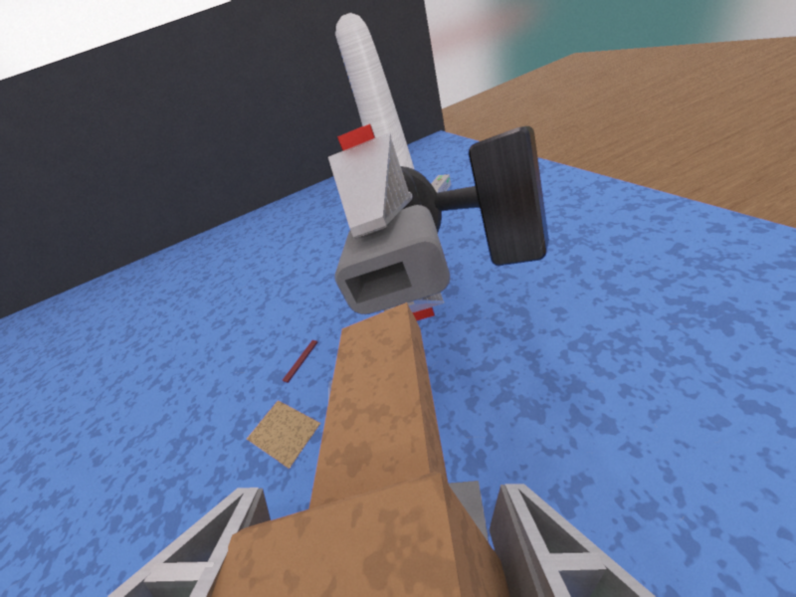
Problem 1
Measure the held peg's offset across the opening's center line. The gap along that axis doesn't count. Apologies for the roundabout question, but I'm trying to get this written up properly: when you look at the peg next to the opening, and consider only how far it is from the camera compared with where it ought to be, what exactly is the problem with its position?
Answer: It's too far from the camera
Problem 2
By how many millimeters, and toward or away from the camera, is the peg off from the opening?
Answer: 3.7 mm away from the camera.
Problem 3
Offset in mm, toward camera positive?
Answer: -3.7 mm
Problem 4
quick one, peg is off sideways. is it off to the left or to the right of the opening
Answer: to the right
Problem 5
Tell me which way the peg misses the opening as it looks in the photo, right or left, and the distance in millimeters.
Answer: Right, 2.0 millimeters
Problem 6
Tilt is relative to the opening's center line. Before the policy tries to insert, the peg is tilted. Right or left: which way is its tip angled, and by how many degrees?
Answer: Left, 1.6 degrees
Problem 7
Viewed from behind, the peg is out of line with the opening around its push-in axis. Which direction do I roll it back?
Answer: Clockwise
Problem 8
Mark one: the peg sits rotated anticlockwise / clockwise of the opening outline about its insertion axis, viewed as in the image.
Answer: anticlockwise
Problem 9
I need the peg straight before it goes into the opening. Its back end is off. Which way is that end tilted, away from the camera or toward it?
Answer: Toward the camera.
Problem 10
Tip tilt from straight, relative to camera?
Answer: 2.3° away from the camera.
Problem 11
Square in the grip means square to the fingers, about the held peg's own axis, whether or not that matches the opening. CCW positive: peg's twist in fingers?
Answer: +26.0°
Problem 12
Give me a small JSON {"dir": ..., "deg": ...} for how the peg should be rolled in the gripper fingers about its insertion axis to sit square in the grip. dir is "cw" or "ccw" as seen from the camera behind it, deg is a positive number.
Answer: {"dir": "cw", "deg": 26.0}
